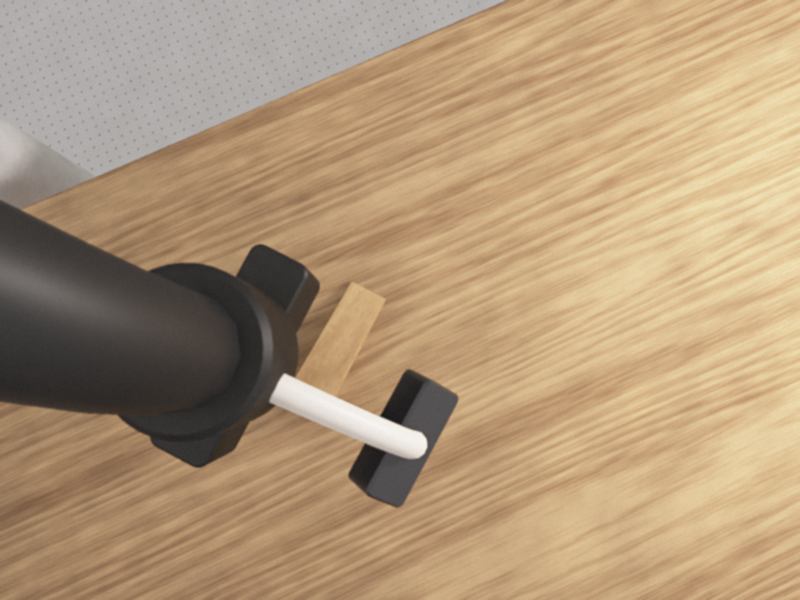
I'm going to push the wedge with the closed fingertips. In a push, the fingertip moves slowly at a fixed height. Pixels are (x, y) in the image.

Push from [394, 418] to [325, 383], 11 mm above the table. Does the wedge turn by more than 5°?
Yes
